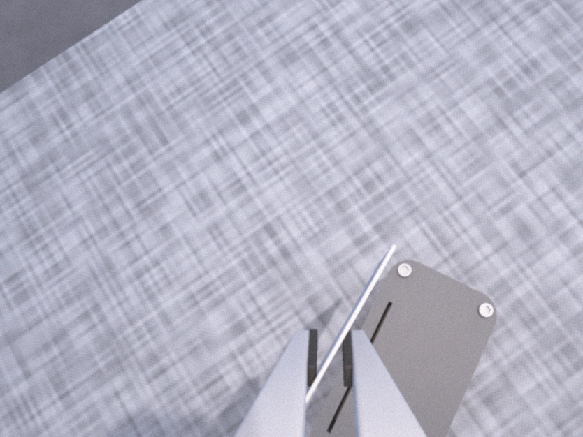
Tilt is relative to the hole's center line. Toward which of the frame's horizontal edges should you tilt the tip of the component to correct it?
Toward the bottom edge

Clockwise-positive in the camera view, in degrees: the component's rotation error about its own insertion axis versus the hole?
3.8°

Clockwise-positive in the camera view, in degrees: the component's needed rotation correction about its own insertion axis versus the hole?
-3.8°

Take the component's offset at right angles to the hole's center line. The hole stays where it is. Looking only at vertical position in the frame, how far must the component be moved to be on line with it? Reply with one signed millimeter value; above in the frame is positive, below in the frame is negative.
-13.5 mm

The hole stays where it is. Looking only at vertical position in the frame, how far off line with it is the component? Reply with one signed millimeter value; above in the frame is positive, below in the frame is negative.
+13.5 mm

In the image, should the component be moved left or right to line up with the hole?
Right

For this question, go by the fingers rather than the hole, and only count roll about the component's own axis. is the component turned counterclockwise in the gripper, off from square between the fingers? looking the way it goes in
no

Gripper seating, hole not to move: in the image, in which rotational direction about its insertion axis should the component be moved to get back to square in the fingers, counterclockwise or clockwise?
Counterclockwise

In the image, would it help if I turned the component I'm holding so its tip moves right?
Yes
